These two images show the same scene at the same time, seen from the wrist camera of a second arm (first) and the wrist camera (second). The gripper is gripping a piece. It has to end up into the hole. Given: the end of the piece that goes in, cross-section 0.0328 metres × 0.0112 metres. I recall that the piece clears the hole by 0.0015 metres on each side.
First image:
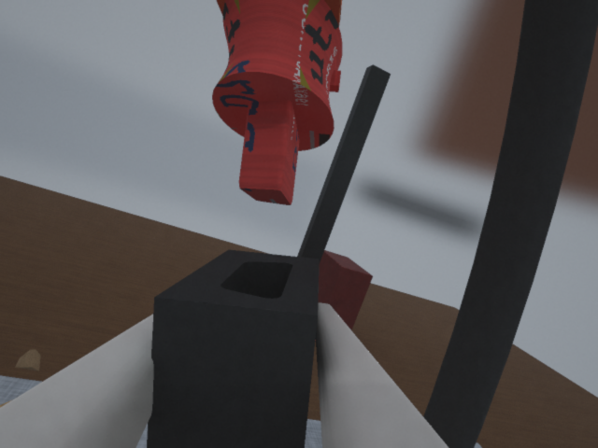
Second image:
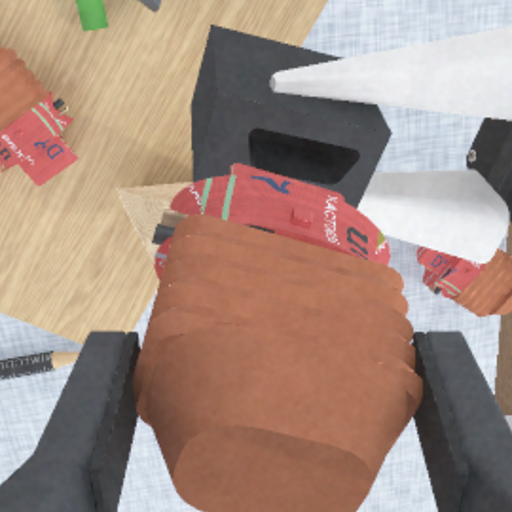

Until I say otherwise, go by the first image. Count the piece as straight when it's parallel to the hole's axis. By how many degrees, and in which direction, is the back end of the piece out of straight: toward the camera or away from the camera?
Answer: 9°, away from the camera

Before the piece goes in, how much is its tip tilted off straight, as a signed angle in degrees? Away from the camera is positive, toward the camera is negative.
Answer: -9°

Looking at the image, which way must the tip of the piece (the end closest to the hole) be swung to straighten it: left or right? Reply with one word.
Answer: right

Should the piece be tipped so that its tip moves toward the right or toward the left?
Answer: Its tip should move toward the right.

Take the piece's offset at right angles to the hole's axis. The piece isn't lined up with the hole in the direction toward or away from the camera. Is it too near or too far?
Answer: Too far

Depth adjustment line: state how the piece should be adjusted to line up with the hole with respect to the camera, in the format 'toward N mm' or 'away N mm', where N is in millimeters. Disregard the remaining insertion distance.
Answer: toward 8.1 mm
